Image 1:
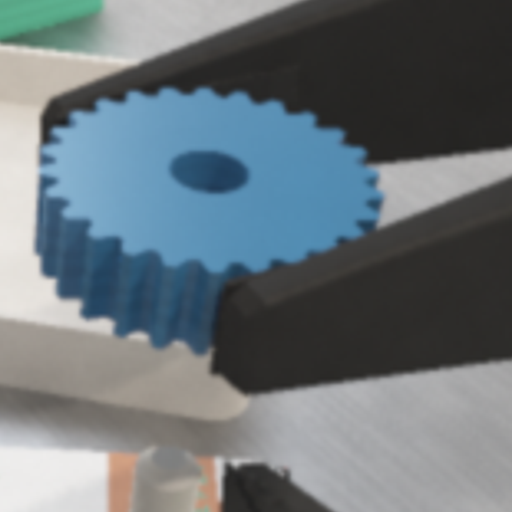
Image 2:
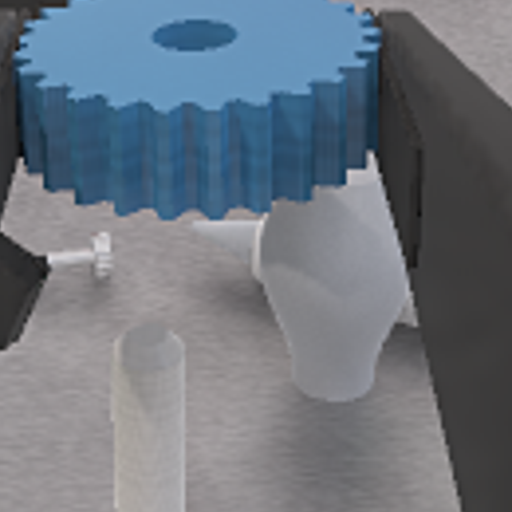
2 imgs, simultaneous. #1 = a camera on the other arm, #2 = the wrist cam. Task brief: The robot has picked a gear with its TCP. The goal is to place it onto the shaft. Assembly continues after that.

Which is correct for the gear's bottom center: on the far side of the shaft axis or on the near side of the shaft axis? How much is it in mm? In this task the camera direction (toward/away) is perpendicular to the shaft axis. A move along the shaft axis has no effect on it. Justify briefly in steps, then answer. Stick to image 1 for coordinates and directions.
Image 1: bottom at (195, 251), shaft at (169, 457)
Image 2: bottom at (198, 132), shaft at (148, 334)
Let g be the gap along the axis, d the offset away from image 1's camera, and s the offset to the right in image 1
s ≈ -0.4 mm
In image 1 it looks 24.8 mm out along the axis: 0.74 g + 0.68 d = 24.8
In image 2 it looks 20.7 mm out along the axis: 0.83 g - 0.34 d - 0.43 s = 20.7
Solving: g = 27.4 mm, d = 6.6 mm
Answer: Far side, 6.6 mm

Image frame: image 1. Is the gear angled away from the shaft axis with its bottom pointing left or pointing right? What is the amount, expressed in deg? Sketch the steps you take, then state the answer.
Bottom at (195, 251)
10 mm back along its center line: (207, 180)
If it were straight, that would be at (206, 178)
The difference has a component of 1.9 px right
At about 8.92 px/mm, that's 1.9 / 8.92 = 0.2 mm
Its top leans asin(0.2 / 10) = 1° that way, so its bottom points left
Answer: Left, 1°

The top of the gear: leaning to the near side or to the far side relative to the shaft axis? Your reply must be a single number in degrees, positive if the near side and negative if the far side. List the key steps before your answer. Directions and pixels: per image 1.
If it were straight, the gear would be seen about 57° from end-on
It's seen about 55° from end-on
Its top leans 57 - 55 = 2° to the near side, so its bottom points to the far side
Answer: 2
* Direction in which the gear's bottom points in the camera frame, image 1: [-0.02, 0.73, 0.69]
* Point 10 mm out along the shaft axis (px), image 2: (147, 258)
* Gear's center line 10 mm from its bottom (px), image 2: (195, 45)
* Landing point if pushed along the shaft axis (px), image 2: (198, 353)
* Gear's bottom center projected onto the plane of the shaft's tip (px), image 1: (171, 422)
